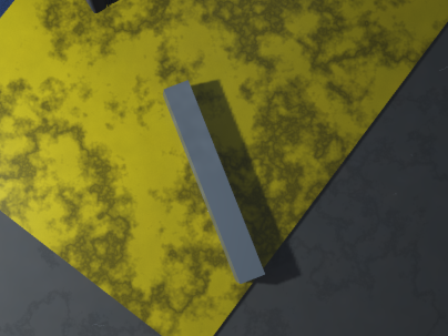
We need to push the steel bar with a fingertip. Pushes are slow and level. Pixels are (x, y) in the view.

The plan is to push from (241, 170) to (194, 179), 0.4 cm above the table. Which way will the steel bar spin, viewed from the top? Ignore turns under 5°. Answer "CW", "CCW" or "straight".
CCW
